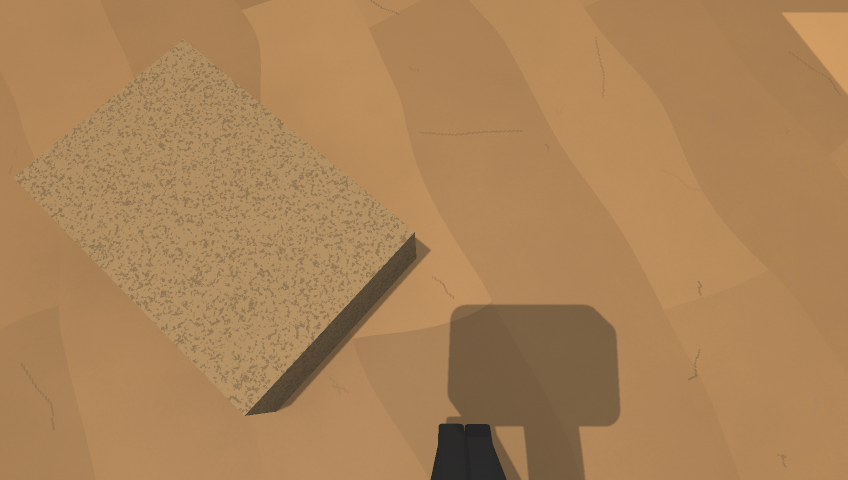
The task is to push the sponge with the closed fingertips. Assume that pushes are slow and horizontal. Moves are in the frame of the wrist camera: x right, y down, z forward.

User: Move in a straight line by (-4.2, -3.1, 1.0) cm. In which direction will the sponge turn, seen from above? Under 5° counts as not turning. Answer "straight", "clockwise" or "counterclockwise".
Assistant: straight
